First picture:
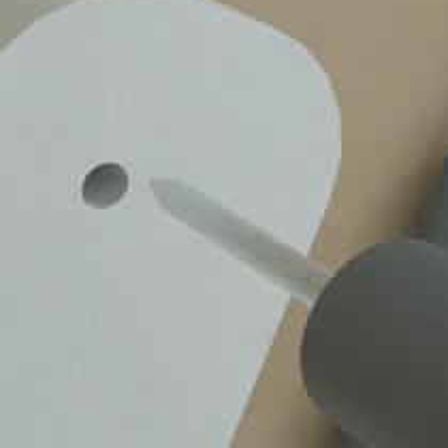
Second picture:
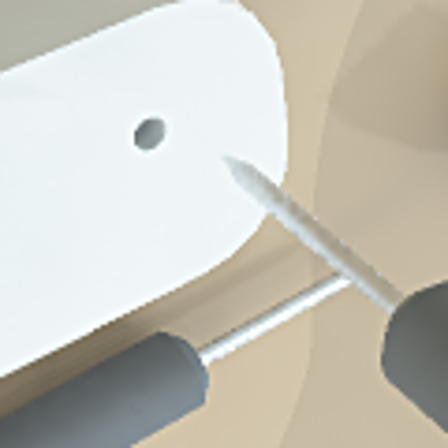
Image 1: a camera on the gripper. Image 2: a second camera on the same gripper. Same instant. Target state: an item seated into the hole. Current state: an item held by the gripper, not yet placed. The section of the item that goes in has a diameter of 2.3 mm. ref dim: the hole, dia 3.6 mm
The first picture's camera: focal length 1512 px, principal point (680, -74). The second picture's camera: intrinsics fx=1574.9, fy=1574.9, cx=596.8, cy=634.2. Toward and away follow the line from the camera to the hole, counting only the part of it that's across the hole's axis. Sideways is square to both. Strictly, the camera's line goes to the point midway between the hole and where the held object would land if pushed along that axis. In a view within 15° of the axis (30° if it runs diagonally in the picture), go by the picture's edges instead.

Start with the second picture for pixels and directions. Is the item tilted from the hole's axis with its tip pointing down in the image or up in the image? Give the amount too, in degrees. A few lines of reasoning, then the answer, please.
Tip at (223, 155)
30 mm back along its center line: (432, 336)
If it were straight, that would be at (427, 346)
The difference has a component of 10.7 px up in the image
At about 11.75 px/mm, that's 10.7 / 11.75 = 0.9 mm
Its back end leans asin(0.9 / 30) = 2° that way, so its tip points down in the image
Final answer: Down, 2°
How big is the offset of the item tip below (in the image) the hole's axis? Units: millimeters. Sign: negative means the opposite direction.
-3.2
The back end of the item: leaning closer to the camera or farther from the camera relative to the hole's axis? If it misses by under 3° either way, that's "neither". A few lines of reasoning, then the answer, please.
If it were straight, the item would be seen about 48° from end-on
It's seen about 47° from end-on
Its back end leans 48 - 47 = 1° closer to the camera, so its tip points farther from the camera
Final answer: neither
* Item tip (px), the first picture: (151, 180)
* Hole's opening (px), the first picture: (105, 185)
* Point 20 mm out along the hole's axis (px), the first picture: (240, 280)
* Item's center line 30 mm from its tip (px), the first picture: (388, 332)
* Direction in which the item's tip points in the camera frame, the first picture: [-0.69, -0.16, 0.71]
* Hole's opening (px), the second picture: (150, 133)
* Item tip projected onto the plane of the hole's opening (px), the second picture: (171, 107)
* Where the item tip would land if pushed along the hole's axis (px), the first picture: (99, 146)
